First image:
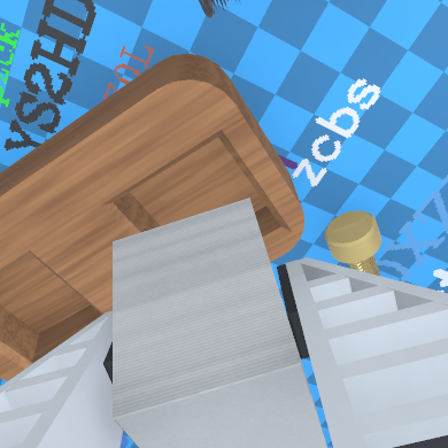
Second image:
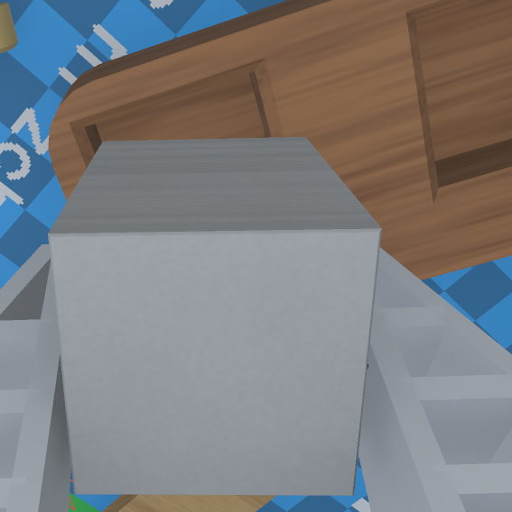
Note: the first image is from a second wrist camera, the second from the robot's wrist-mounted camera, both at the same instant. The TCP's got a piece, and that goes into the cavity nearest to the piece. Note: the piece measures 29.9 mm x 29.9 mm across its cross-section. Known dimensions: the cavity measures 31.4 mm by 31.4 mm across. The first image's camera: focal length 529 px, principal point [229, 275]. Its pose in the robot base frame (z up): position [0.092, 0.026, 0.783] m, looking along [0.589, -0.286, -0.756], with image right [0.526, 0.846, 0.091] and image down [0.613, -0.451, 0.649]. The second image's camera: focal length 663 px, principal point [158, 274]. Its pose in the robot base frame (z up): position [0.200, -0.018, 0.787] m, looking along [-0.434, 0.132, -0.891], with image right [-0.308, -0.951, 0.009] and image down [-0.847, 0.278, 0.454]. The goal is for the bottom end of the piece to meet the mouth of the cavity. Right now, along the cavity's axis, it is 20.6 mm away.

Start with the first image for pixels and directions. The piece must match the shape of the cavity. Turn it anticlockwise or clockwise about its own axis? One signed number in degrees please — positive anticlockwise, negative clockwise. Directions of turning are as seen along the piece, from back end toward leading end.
16

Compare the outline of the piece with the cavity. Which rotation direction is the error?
Clockwise

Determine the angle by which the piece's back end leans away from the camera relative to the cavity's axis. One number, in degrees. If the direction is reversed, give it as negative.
4

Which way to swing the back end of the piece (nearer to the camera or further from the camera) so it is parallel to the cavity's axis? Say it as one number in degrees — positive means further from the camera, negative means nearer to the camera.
-4

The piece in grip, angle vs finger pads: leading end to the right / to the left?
left

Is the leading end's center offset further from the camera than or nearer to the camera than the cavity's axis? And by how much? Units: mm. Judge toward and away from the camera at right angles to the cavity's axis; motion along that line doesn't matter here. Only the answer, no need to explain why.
nearer, 1 mm

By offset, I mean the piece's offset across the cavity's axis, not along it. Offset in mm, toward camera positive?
1 mm

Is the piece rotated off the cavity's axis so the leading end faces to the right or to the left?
left

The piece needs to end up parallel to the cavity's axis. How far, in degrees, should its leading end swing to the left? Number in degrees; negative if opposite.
-4
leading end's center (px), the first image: [201, 268]
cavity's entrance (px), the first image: [200, 219]
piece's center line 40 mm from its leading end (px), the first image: [229, 425]
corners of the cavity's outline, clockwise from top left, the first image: [112, 207], [218, 140], [282, 231], [185, 283]
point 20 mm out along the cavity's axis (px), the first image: [204, 269]
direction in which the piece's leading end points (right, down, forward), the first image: [-0.16, -0.69, 0.71]
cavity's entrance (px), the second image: [194, 184]
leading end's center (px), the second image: [203, 234]
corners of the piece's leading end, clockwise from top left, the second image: [102, 141], [305, 136], [295, 318], [114, 320]
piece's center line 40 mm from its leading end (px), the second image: [212, 364]
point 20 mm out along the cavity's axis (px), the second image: [201, 226]
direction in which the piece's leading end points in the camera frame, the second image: [0.04, -0.39, 0.92]
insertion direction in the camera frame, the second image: [-0.01, -0.45, 0.89]
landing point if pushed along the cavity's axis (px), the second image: [196, 189]
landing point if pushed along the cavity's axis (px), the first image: [197, 216]

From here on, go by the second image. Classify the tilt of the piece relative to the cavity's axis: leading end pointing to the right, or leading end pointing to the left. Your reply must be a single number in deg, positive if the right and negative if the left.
2

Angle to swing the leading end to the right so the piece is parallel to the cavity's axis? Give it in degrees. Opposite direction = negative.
-2

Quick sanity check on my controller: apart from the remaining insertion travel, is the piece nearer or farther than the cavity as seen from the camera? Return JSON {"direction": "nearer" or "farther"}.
{"direction": "farther"}
